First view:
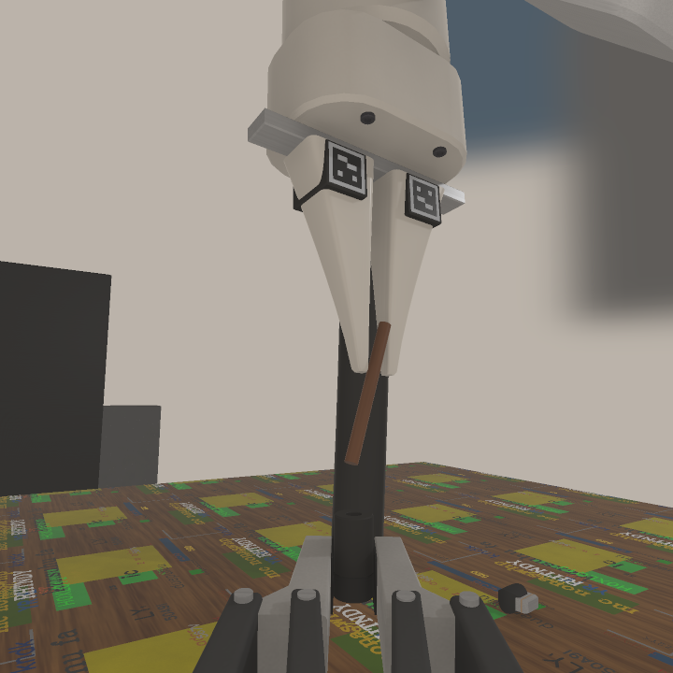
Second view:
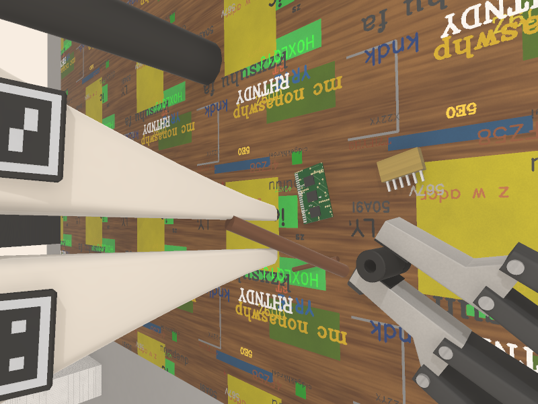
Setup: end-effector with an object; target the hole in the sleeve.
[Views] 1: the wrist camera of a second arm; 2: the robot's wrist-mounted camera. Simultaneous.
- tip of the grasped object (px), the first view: (351, 463)
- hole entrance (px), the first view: (353, 513)
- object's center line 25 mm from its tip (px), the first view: (368, 389)
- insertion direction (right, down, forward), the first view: [-0.01, 0.99, -0.10]
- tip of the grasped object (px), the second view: (344, 271)
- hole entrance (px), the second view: (369, 266)
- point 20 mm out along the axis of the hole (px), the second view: (340, 273)
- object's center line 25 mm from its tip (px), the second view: (294, 249)
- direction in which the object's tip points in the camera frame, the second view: [0.74, 0.37, 0.56]
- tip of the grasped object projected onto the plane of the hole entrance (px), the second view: (365, 265)
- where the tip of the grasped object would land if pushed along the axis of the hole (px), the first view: (350, 512)

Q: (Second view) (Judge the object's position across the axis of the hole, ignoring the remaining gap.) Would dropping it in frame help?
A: Yes

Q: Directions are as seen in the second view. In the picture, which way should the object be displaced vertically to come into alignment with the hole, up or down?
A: Down

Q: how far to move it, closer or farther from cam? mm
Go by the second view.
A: closer, 1.6 mm

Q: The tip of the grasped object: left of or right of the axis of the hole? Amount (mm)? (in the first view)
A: 0.9 mm left

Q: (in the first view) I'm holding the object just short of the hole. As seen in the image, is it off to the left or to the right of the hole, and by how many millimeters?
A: To the left, 0.9 mm
